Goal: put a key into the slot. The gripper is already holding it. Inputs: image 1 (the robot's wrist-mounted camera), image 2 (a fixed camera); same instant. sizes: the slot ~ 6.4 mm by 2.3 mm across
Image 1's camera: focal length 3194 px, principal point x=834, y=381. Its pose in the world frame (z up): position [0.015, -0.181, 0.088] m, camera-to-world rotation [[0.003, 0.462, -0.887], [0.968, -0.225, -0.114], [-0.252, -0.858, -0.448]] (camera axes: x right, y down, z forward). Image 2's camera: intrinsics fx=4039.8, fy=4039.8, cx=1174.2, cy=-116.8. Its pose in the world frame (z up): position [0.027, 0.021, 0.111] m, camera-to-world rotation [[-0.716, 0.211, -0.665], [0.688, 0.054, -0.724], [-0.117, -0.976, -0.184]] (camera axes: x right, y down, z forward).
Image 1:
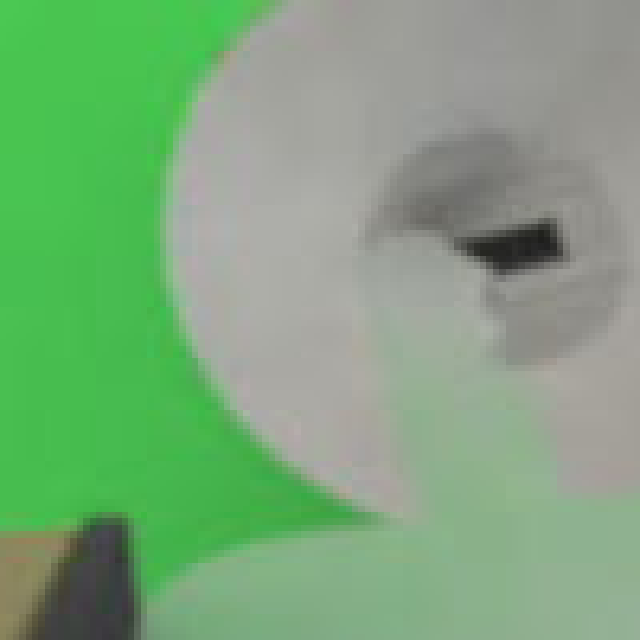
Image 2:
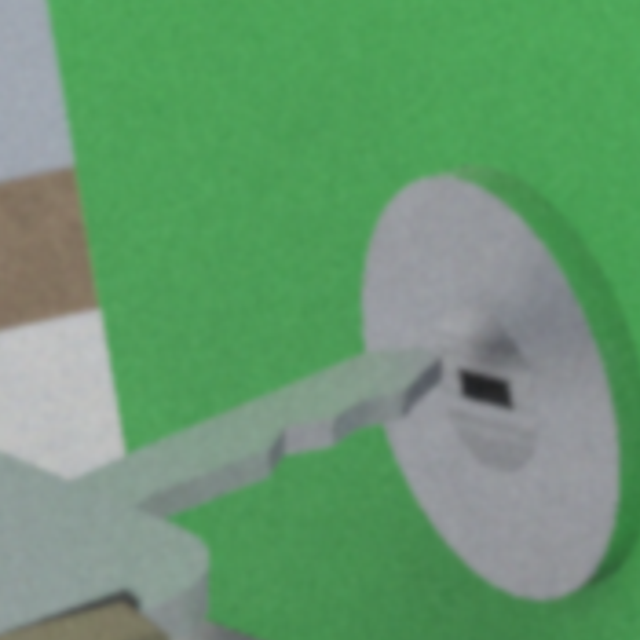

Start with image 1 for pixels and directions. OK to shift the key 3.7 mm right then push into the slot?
Not yet. Swing the key's back end 12 degrees left and 8 degrees to the far side, pivoting on its tip. Twist it 14 degrees counterclockwise, as seen from its back end. Then make that move, and push it straight in.
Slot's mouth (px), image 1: x=495, y=254
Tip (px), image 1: x=410, y=253
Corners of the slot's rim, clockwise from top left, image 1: x=421, y=248, x=555, y=216, x=569, y=260, x=437, y=292
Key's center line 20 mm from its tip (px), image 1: x=470, y=426
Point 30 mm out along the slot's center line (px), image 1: x=422, y=598
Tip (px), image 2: x=432, y=364
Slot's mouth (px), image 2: x=486, y=388
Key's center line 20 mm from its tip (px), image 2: x=223, y=456
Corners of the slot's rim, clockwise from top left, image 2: x=457, y=366, x=510, y=379, x=514, y=411, x=462, y=398
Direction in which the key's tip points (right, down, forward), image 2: [0.53, -0.20, 0.83]
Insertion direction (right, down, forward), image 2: [0.72, -0.21, 0.67]
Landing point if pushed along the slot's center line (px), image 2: x=456, y=356
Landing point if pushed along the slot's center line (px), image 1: x=415, y=234
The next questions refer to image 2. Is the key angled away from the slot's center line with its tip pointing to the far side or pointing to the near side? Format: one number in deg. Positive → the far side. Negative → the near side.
14
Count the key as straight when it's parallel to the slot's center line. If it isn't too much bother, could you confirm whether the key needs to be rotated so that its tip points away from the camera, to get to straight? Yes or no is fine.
No
